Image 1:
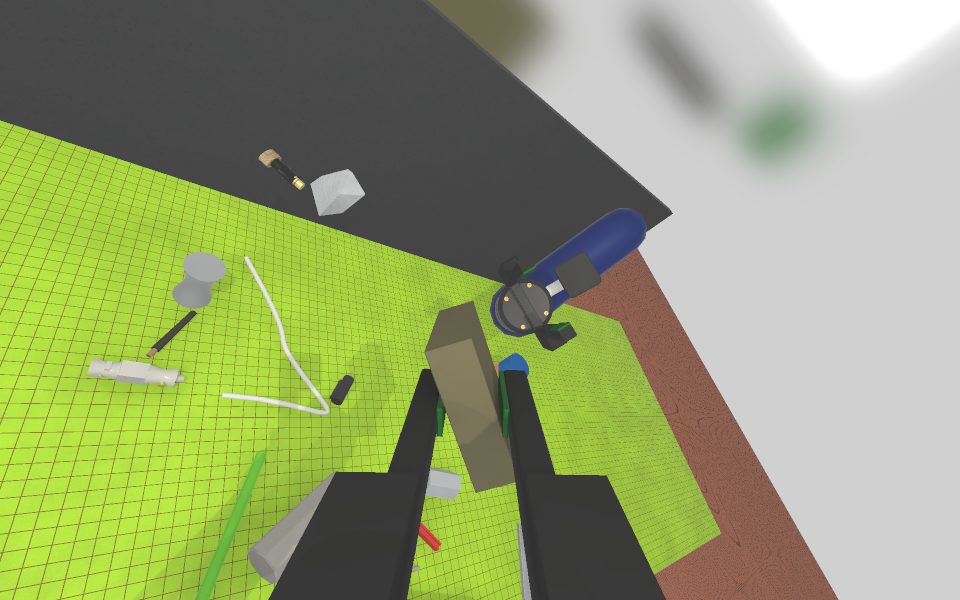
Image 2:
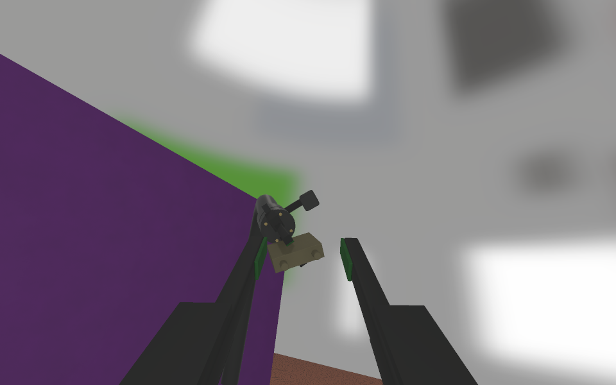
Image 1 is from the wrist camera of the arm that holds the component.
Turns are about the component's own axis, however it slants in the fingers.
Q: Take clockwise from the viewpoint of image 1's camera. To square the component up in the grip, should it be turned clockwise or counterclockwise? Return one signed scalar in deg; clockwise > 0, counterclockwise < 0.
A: 18
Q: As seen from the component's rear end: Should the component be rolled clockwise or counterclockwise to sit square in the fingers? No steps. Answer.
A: Clockwise
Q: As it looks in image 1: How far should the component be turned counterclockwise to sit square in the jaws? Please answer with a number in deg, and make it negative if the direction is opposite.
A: -18
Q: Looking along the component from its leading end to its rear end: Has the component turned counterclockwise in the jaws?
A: No
